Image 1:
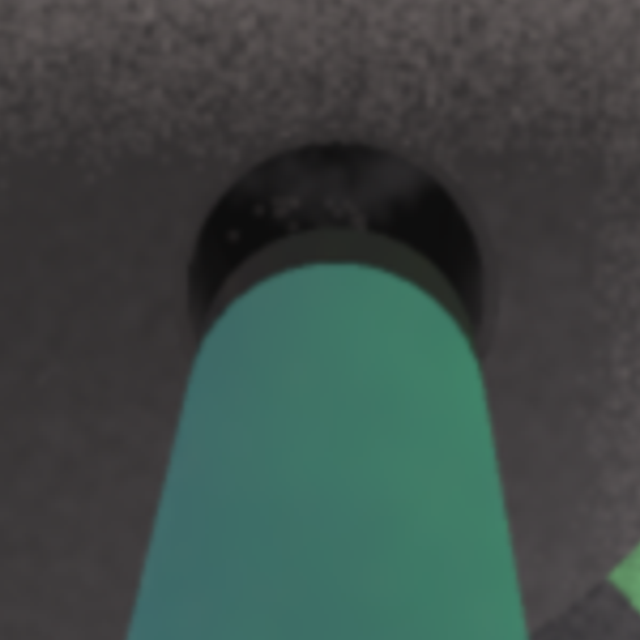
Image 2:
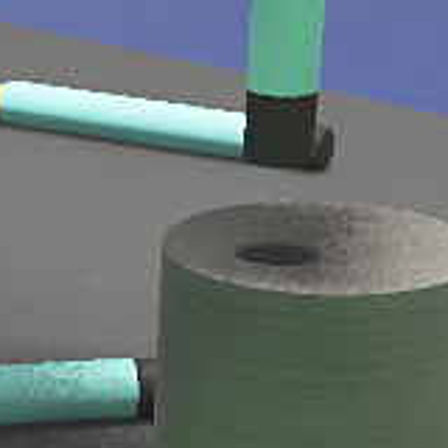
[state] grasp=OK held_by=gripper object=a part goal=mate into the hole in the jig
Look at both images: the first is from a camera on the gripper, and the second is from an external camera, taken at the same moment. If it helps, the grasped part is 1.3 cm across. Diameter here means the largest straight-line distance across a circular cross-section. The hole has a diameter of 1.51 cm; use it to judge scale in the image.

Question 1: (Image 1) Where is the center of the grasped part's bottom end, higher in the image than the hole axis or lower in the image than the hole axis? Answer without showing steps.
Lower
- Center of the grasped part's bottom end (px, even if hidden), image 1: [337, 364]
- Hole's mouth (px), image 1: [336, 293]
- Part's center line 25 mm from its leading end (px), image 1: [334, 459]
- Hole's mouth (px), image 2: [276, 252]
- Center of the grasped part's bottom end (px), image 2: [277, 160]
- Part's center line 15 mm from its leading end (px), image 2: [283, 79]
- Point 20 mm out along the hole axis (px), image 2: [283, 147]
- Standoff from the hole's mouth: 17.5 mm
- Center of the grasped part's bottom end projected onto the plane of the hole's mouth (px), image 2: [271, 251]
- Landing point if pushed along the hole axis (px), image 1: [334, 310]
